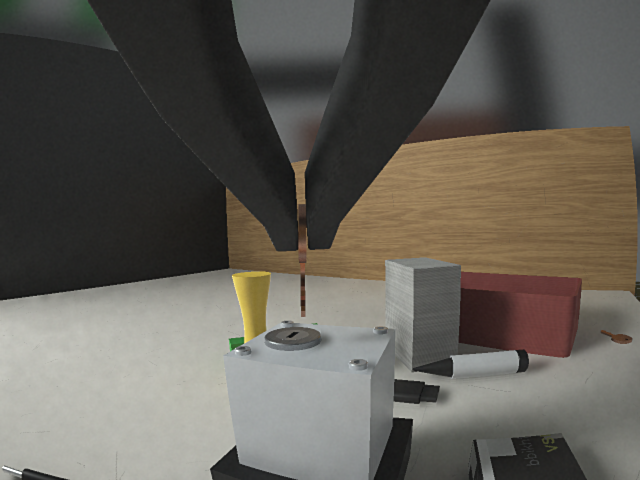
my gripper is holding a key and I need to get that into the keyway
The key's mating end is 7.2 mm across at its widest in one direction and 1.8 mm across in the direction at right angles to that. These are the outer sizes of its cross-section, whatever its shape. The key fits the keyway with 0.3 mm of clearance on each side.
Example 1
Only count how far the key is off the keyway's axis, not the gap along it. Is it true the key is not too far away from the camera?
Yes
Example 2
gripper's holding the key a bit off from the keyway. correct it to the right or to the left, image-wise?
to the left
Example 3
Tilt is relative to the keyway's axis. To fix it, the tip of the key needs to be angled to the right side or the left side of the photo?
It needs to be angled to the right side.
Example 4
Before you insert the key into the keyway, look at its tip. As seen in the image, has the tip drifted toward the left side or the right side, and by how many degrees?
The left side, 1.9 degrees
